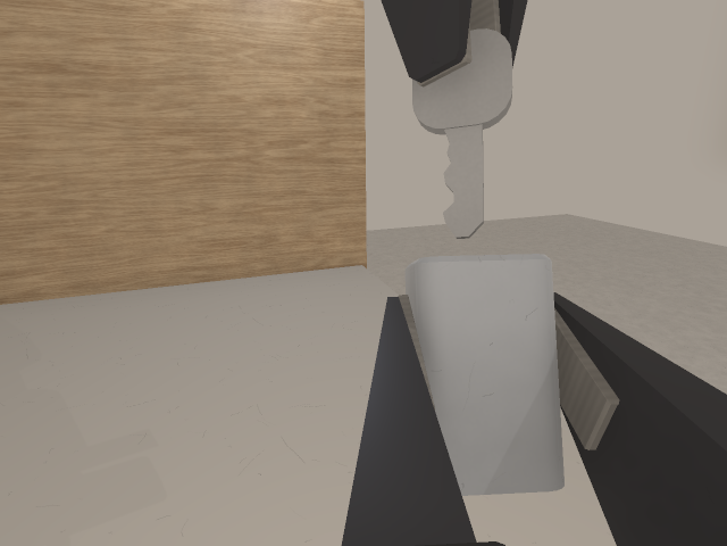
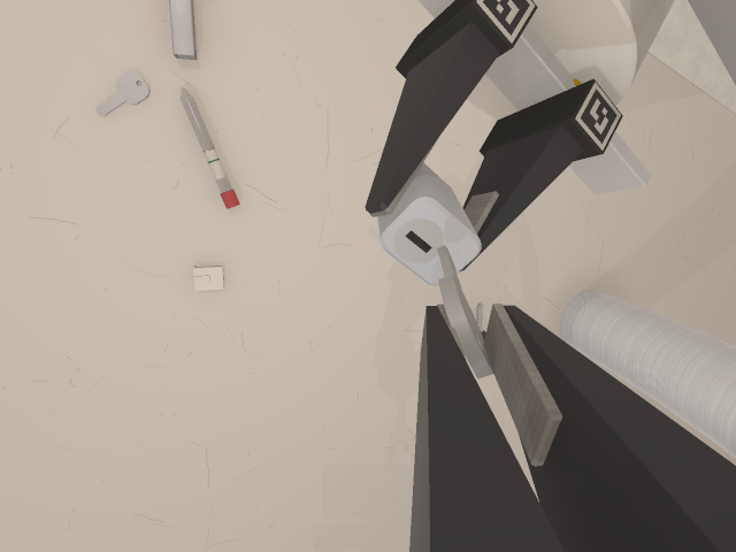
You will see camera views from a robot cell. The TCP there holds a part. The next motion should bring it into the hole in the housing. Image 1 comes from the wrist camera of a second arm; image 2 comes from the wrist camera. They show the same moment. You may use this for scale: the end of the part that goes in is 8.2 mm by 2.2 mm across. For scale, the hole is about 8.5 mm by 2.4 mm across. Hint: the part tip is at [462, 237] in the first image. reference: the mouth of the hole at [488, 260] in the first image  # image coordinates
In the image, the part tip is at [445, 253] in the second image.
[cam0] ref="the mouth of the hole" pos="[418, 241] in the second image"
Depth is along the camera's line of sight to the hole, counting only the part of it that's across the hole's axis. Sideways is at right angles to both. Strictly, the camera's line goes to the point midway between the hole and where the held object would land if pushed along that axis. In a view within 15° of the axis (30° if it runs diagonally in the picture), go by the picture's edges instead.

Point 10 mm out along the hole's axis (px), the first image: [486, 212]
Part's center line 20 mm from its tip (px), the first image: [461, 140]
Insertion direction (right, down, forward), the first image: [0.03, 1.00, -0.07]
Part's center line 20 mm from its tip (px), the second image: [456, 293]
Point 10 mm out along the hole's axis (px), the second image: [423, 259]
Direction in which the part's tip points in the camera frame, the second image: [0.02, -0.52, 0.86]
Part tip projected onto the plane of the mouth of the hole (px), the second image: [442, 246]
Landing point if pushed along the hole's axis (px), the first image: [463, 259]
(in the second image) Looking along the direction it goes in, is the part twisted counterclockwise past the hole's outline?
No.
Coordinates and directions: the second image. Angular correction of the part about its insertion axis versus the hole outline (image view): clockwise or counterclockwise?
counterclockwise
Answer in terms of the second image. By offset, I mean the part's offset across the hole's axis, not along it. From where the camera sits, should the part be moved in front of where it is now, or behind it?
in front
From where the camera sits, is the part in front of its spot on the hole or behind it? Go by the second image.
behind
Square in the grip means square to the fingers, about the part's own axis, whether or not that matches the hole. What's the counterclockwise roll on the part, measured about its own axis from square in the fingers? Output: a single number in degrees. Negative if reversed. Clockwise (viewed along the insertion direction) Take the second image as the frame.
29
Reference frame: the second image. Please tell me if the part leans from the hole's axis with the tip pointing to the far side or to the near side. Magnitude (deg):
2° to the far side
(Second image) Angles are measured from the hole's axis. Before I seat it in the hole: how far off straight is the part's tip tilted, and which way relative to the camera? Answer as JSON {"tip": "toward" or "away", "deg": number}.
{"tip": "away", "deg": 2}
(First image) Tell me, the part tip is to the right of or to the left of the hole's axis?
Left
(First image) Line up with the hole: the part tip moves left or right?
Right
